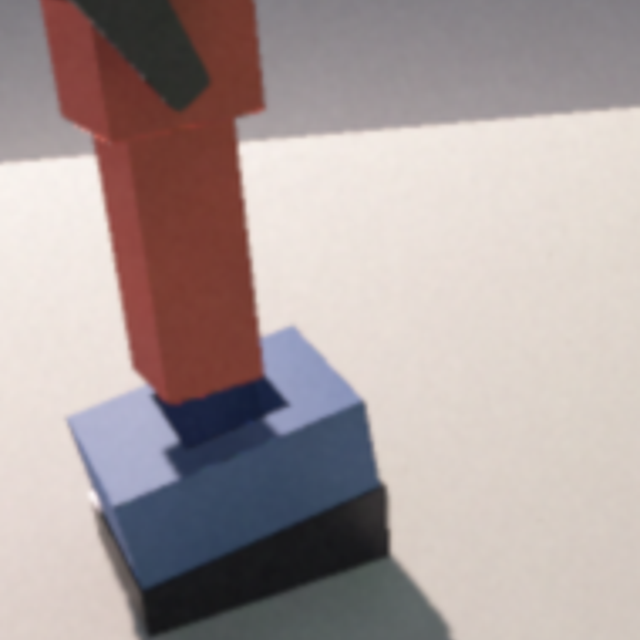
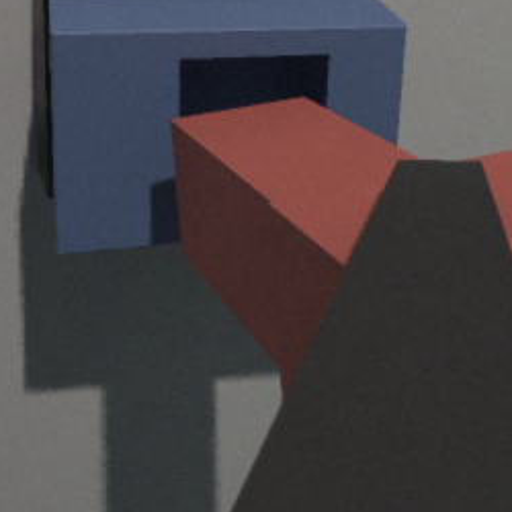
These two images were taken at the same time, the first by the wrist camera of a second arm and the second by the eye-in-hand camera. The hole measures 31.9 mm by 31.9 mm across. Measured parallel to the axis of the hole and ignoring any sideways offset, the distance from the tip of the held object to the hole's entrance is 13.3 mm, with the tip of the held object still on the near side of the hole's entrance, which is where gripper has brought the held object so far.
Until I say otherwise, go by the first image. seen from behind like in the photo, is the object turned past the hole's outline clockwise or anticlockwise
anticlockwise

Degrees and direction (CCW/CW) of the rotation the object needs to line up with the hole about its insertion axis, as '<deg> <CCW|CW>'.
4 CW

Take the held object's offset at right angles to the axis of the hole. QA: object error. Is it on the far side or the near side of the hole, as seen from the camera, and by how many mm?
Near side, 5.5 mm

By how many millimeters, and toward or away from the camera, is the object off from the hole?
5.5 mm toward the camera.

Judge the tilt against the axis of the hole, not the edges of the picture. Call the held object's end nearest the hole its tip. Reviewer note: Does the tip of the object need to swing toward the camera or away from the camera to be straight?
The tip needs to swing 9° away from the camera.

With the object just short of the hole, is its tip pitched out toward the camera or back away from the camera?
Out toward the camera
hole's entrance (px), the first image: [218, 400]
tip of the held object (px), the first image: [197, 376]
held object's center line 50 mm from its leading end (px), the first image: [171, 196]
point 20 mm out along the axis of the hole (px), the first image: [202, 341]
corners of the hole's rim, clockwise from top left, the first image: [149, 394], [248, 354], [291, 405], [185, 450]
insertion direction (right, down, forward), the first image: [0.21, 0.76, 0.62]
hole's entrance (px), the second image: [254, 126]
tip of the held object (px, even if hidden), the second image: [242, 172]
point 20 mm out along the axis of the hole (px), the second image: [273, 163]
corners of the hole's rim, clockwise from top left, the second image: [179, 58], [329, 54], [322, 187], [177, 199]
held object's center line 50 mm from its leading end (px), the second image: [344, 254]
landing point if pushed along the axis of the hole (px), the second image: [231, 147]
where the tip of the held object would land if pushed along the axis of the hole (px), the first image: [208, 414]

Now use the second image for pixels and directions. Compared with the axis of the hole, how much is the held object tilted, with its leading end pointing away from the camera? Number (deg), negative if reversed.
3

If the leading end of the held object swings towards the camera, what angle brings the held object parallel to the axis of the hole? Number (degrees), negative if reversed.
3
